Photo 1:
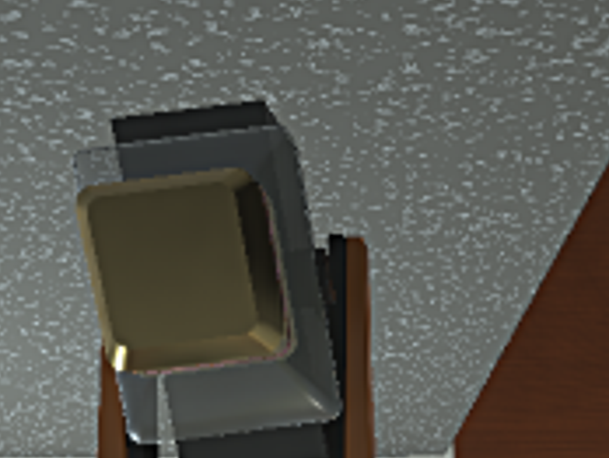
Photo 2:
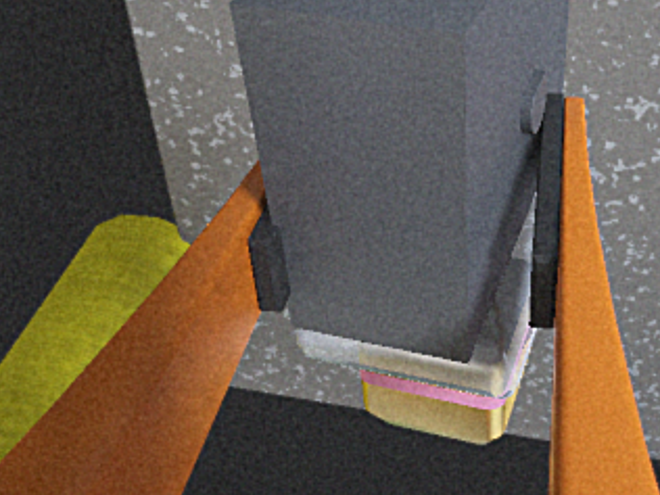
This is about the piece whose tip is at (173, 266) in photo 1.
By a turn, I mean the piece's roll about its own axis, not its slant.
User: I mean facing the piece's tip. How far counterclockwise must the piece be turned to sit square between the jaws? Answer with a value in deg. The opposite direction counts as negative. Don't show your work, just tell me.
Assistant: -11

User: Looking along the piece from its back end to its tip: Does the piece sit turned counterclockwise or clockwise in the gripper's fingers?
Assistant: Clockwise

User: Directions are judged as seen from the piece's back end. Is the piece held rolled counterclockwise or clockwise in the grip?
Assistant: Clockwise

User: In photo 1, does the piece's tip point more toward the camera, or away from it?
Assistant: Toward

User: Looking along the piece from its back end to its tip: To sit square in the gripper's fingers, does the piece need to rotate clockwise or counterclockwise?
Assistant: Counterclockwise
